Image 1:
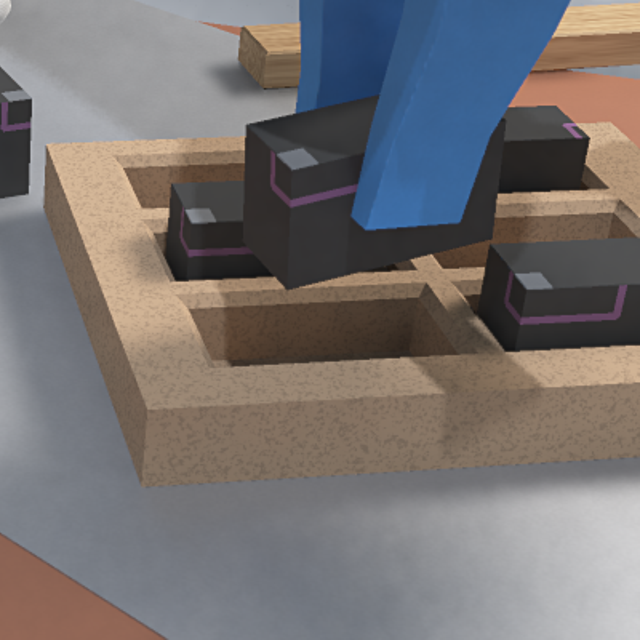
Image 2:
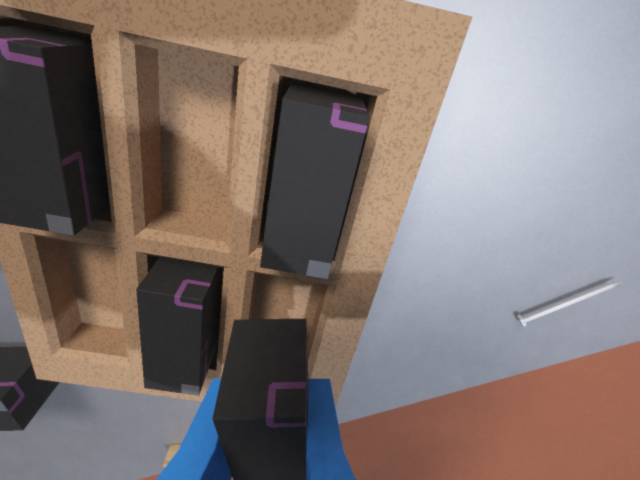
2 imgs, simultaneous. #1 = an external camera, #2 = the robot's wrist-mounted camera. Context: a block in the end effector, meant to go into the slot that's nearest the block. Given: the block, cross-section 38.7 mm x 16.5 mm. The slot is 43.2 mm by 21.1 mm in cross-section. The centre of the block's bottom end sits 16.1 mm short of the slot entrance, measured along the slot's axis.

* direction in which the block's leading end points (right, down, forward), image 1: [0.07, 0.84, 0.54]
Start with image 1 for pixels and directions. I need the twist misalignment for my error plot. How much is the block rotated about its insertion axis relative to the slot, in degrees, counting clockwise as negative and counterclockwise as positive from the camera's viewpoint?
11°
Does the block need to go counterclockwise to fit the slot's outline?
No
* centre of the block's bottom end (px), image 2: x=276, y=368
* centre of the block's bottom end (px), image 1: x=366, y=241
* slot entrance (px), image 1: x=322, y=323
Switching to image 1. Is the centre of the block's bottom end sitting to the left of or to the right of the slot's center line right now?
right
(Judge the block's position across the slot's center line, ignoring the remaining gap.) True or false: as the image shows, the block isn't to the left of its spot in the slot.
True
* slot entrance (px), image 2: x=280, y=338
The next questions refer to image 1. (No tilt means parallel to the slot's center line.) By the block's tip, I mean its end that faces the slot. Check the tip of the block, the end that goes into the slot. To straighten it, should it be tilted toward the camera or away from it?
Toward the camera
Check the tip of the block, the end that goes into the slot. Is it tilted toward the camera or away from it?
Away from it
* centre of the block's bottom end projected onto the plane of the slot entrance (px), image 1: x=354, y=321
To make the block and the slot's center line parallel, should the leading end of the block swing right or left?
left
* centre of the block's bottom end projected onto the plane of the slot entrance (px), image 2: x=283, y=324
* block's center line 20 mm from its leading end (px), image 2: x=269, y=449
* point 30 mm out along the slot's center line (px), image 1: x=343, y=169
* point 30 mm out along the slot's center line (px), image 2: x=265, y=432
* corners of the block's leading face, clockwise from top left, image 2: x=234, y=319, x=306, y=317, x=309, y=407, x=252, y=408
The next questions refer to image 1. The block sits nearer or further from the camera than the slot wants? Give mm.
Further, 2.1 mm.
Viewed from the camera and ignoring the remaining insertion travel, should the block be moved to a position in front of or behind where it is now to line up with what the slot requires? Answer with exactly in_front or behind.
in_front
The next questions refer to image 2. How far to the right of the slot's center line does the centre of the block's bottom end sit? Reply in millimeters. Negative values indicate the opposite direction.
0.3
